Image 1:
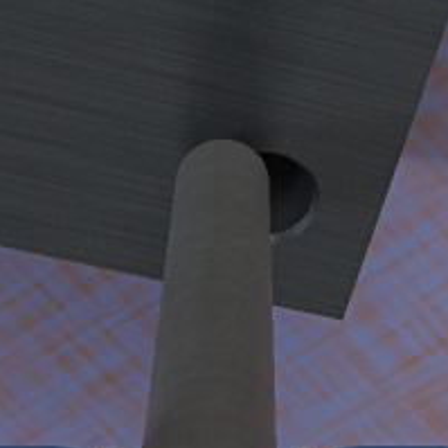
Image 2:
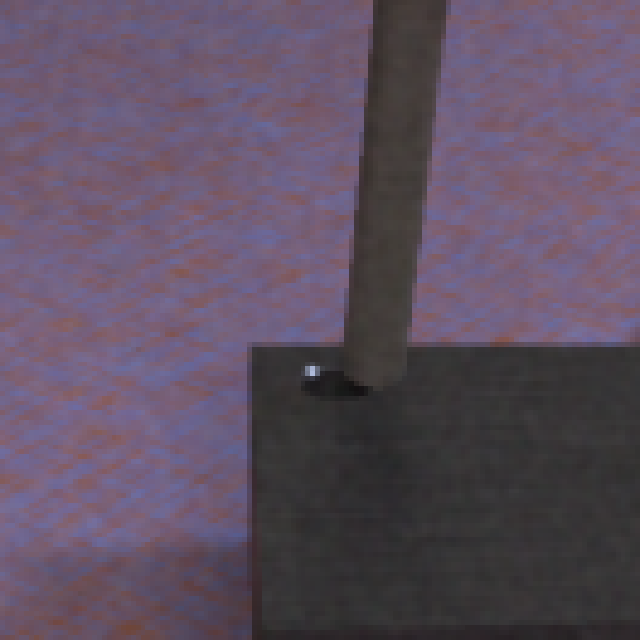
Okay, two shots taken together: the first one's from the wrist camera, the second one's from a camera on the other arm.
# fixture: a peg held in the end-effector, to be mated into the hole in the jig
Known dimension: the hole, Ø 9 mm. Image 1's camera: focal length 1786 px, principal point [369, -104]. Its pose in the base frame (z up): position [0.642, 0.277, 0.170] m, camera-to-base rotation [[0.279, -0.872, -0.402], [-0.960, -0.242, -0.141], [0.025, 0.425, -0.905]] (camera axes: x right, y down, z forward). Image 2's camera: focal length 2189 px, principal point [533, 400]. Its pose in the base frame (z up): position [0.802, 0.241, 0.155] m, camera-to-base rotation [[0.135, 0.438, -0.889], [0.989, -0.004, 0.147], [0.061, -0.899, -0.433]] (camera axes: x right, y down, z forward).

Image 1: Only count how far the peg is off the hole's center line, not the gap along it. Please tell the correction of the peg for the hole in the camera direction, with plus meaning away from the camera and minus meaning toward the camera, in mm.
+3.5 mm

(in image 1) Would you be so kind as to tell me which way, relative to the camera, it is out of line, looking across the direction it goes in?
Toward the camera

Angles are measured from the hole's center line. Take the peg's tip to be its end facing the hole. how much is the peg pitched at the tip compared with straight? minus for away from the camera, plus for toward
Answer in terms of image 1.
-15°

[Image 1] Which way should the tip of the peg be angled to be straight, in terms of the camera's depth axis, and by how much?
Toward the camera, 15°
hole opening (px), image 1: [263, 198]
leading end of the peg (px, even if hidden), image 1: [222, 181]
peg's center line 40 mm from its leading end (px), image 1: [213, 378]
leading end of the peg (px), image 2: [372, 370]
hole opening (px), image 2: [336, 381]
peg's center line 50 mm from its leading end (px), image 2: [409, 27]
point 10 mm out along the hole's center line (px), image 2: [338, 309]
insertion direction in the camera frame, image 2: [-0.06, 0.90, 0.43]
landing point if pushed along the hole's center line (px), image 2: [372, 390]
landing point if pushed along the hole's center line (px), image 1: [224, 163]
